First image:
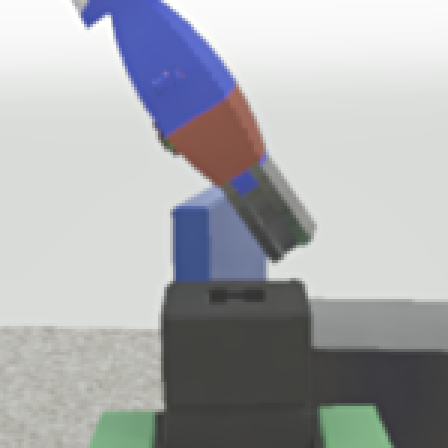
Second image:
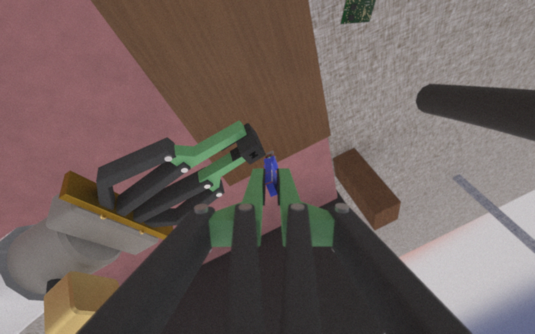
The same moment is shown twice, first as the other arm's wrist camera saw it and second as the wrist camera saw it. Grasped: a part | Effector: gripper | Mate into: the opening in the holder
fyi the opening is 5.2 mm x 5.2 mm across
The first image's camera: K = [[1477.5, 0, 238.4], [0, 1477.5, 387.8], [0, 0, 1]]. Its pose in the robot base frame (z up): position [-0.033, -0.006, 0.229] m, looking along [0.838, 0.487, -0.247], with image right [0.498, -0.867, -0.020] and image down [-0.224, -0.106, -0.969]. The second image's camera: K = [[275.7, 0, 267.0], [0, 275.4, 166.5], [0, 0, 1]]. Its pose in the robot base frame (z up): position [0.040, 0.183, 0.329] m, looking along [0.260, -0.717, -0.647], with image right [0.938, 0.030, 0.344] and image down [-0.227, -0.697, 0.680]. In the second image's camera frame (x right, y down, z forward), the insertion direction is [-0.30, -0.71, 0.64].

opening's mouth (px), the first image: [235, 295]
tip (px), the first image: [295, 245]
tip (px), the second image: [270, 154]
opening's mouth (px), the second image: [253, 155]
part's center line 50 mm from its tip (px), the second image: [271, 185]
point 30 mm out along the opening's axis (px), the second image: [267, 190]
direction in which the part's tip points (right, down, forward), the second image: [0.01, -0.33, 0.94]
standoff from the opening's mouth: 2.4 mm
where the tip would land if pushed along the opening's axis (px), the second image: [269, 152]
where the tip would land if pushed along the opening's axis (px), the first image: [295, 270]

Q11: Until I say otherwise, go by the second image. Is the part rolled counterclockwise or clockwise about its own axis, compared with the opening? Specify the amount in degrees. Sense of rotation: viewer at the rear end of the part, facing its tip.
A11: Unclear from this view: somewhere between 39° clockwise and 5° clockwise. A closer look or another angle would help.

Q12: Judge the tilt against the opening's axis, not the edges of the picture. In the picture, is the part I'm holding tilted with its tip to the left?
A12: No

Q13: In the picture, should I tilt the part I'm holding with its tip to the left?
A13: Yes

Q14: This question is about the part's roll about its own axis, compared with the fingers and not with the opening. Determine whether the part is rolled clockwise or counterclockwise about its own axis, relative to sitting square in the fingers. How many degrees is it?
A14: Hard to tell from this view: probably between 10° counterclockwise and 44° counterclockwise. I'd look again from closer, or from another side.

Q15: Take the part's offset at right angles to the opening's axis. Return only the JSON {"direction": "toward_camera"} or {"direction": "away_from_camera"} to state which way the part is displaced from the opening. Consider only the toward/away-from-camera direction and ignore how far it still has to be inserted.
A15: {"direction": "away_from_camera"}

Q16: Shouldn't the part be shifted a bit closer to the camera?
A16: Yes

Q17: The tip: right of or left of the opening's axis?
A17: right

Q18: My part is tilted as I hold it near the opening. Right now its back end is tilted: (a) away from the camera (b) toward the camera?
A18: b

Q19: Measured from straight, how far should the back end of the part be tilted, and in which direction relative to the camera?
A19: 33°, away from the camera

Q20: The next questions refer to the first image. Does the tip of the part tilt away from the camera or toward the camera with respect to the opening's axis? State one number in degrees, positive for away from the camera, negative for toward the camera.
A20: 2
